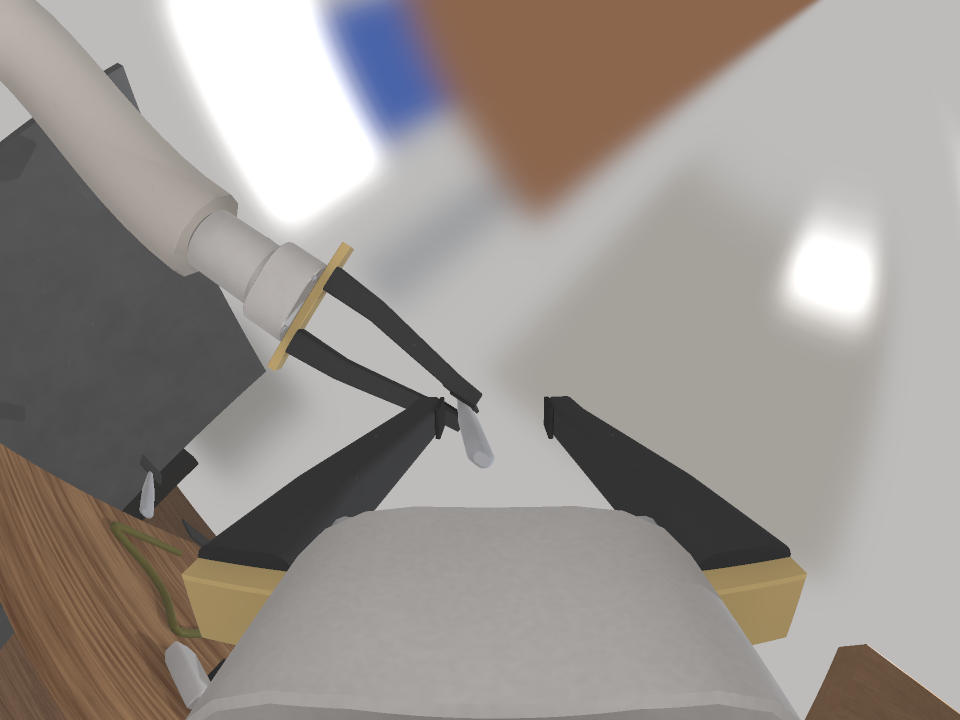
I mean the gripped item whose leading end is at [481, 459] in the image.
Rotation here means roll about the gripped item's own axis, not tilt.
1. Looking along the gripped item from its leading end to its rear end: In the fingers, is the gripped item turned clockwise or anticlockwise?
clockwise
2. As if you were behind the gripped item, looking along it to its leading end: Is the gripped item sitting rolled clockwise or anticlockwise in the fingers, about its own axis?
anticlockwise
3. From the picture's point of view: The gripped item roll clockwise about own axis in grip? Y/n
yes
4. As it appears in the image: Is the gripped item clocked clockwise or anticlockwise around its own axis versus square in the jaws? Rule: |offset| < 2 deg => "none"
clockwise
